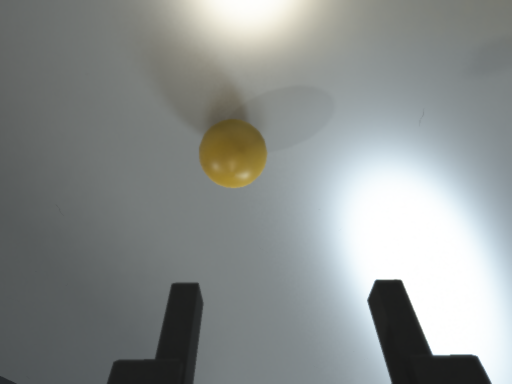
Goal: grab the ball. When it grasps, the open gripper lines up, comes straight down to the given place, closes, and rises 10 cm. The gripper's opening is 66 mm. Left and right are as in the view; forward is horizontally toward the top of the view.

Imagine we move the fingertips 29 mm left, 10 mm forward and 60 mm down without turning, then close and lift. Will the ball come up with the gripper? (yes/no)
no

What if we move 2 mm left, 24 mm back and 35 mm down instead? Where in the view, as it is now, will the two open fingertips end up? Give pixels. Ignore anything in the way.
[211, 256] and [336, 254]

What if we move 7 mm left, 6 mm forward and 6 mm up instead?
[178, 295] and [357, 292]
